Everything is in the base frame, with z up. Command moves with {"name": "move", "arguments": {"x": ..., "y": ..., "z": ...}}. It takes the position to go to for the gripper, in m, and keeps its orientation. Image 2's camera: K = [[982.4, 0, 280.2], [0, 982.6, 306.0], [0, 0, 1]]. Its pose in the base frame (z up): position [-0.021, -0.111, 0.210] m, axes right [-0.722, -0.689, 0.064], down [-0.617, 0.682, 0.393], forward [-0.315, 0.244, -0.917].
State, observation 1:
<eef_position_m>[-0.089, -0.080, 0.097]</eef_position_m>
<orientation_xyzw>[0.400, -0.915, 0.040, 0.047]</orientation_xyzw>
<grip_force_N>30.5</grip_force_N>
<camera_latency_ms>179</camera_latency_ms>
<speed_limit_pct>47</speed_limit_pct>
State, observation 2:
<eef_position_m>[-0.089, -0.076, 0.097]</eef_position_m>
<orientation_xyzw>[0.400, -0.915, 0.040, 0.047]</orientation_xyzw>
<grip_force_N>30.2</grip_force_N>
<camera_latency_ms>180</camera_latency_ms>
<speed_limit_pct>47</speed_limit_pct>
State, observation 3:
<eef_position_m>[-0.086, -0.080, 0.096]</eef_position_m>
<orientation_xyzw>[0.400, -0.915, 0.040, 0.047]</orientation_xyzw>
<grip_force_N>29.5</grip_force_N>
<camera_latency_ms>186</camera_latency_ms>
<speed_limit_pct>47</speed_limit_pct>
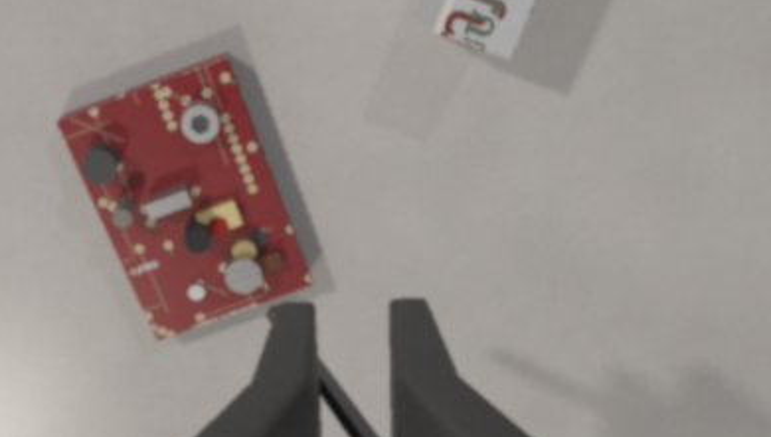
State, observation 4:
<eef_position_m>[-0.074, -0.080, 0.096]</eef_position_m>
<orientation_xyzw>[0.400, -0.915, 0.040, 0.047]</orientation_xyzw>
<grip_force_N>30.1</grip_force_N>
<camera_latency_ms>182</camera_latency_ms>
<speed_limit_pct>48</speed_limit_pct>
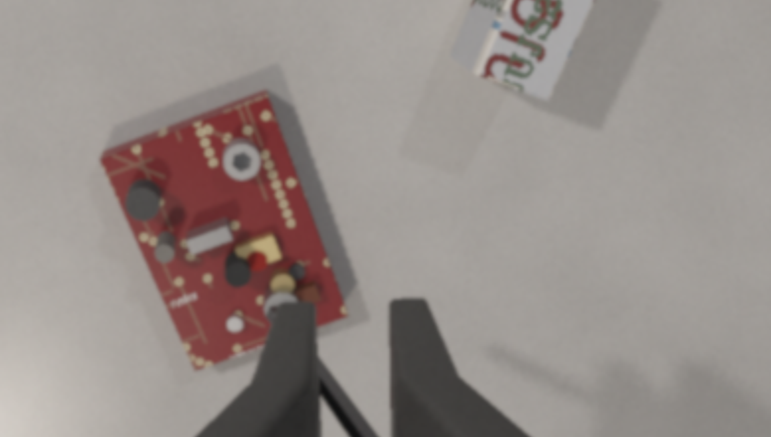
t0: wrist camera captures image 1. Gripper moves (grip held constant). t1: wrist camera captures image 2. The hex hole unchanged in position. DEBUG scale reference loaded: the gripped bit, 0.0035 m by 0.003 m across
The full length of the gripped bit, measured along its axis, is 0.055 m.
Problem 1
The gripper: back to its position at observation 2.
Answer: {"name": "move", "arguments": {"x": -0.089, "y": -0.076, "z": 0.097}}
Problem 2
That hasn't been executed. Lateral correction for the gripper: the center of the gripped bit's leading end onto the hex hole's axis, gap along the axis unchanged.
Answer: {"name": "move", "arguments": {"x": -0.064, "y": -0.085, "z": 0.096}}
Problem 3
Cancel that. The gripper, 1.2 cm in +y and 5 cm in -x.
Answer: {"name": "move", "arguments": {"x": -0.124, "y": -0.068, "z": 0.096}}
